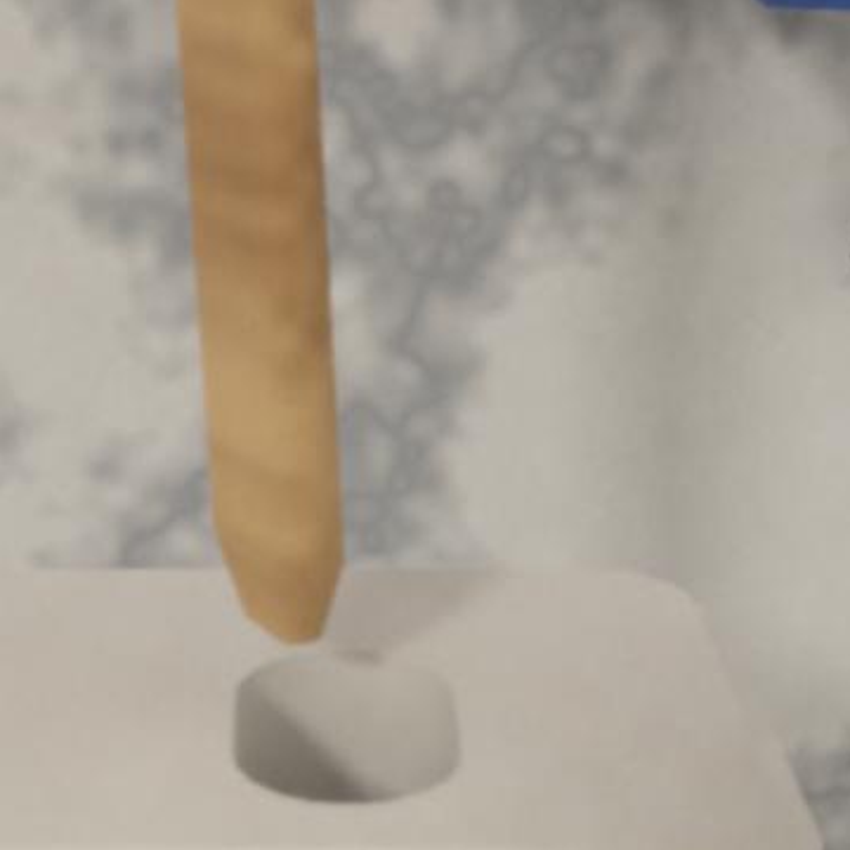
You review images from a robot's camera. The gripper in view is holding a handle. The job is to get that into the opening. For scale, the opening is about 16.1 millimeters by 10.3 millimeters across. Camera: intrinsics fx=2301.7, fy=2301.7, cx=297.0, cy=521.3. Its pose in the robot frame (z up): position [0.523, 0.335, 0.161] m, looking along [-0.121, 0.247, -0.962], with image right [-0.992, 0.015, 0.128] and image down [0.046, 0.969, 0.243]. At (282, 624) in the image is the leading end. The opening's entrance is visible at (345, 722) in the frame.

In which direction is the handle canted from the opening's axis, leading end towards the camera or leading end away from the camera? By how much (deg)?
towards, 1.0°
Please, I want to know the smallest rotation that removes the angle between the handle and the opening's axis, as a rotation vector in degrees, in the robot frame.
[-1, 0, -3]
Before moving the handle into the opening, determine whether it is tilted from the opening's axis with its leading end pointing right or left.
right
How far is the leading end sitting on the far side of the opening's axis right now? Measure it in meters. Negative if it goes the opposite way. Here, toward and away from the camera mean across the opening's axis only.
+0.0032
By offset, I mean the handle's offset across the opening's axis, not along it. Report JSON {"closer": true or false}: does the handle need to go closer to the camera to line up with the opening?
{"closer": true}
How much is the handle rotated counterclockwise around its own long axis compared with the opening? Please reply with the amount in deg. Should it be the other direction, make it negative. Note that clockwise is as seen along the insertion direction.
+26.8
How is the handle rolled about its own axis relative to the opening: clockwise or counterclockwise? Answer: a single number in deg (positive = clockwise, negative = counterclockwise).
-26.8
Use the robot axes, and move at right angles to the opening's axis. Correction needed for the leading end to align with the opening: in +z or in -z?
+z
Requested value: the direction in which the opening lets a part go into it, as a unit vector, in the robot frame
[0.00, 0.99, -0.11]
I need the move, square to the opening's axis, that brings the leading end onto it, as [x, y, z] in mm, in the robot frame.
[-2.5, 0.4, 3.5]
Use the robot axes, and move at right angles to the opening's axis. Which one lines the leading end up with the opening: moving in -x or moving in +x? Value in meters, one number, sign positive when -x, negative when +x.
+0.0025
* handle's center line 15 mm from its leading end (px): (263, 311)
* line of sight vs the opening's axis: 64.2°
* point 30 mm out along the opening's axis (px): (350, 64)
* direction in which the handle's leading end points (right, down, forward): [0.06, 0.94, 0.34]
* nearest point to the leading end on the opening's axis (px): (346, 651)
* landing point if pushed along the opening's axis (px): (283, 692)
